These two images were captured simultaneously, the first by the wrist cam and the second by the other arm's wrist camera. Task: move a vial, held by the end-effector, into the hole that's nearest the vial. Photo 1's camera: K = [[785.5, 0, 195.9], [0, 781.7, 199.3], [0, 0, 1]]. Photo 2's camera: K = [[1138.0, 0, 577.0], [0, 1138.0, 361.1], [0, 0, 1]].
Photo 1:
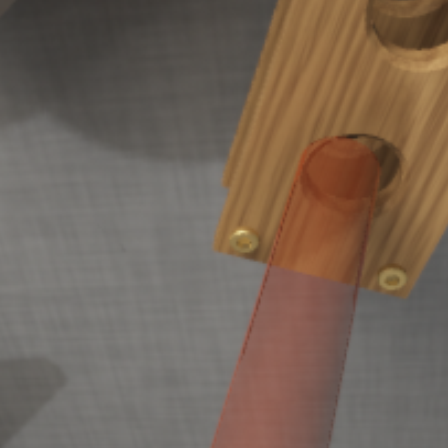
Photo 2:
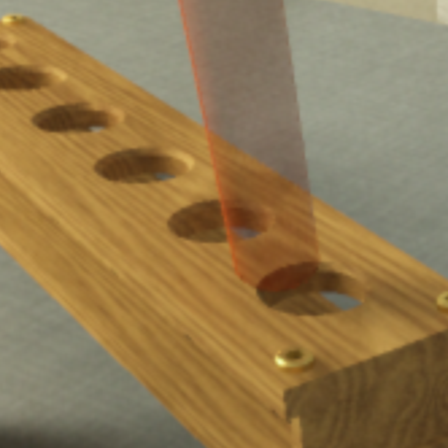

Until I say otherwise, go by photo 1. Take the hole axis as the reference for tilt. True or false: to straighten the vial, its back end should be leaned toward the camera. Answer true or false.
true
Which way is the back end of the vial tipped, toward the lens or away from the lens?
Away from the lens
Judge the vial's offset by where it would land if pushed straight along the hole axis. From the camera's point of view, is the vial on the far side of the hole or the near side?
The near side
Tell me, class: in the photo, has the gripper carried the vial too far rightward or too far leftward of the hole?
It has carried it too far leftward.
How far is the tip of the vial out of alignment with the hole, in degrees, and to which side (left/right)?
11 degrees, right
